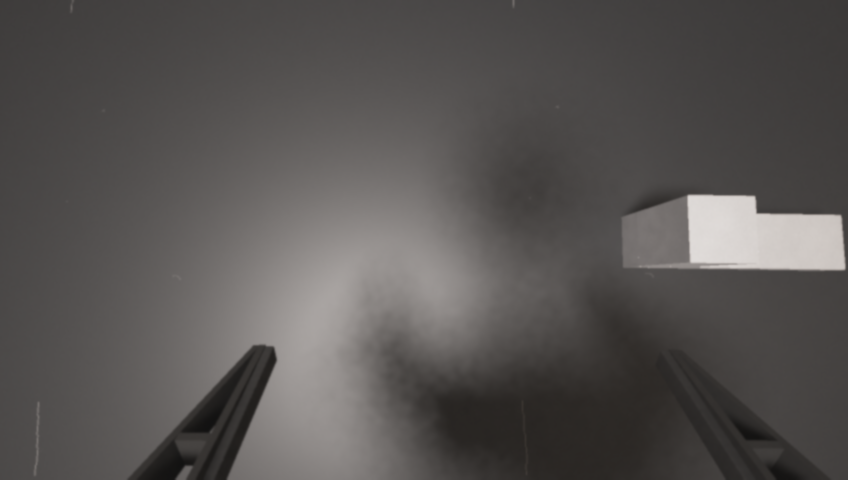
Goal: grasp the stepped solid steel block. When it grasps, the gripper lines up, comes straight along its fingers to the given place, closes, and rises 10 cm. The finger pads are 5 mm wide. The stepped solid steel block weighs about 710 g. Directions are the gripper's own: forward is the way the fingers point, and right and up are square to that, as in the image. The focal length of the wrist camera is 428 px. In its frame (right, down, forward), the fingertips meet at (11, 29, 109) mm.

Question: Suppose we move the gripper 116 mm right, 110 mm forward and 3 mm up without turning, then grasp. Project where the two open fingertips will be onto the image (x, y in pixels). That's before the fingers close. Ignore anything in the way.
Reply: (591, 184) and (798, 185)

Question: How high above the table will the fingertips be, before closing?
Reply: 43 mm

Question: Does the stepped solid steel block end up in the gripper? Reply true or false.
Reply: true

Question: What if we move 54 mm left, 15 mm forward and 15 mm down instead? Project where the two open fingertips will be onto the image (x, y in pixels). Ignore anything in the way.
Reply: (123, 351) and (442, 355)

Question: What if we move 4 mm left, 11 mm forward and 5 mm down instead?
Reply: (276, 337) and (618, 341)

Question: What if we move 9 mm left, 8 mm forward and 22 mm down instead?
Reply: (265, 385) and (592, 390)

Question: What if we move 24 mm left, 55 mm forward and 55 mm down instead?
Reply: (283, 354) and (507, 356)

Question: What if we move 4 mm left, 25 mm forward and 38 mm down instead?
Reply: (304, 380) and (581, 384)

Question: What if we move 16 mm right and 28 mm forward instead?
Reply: (356, 288) and (667, 291)

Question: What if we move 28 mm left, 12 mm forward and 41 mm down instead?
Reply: (221, 416) and (518, 420)
